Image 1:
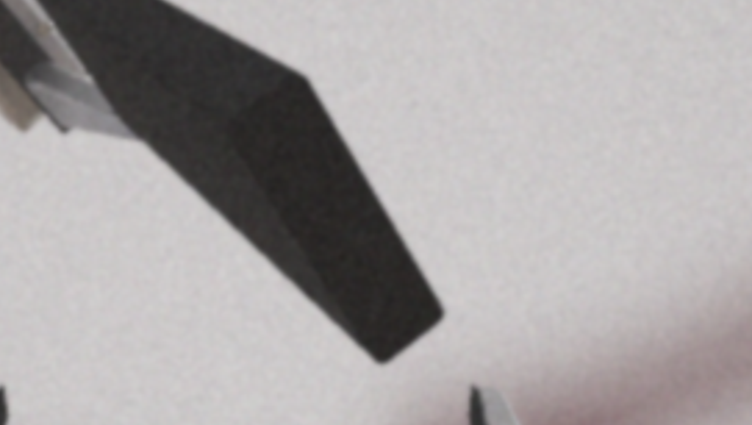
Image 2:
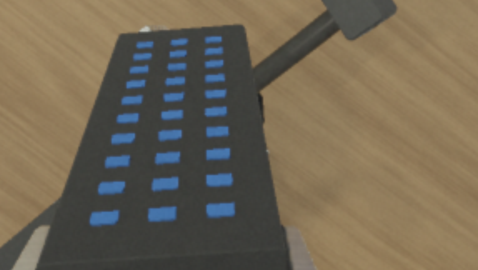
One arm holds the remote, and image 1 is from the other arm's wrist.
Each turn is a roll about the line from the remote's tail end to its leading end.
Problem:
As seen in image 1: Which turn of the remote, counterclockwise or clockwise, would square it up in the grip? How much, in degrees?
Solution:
counterclockwise, 4.6°
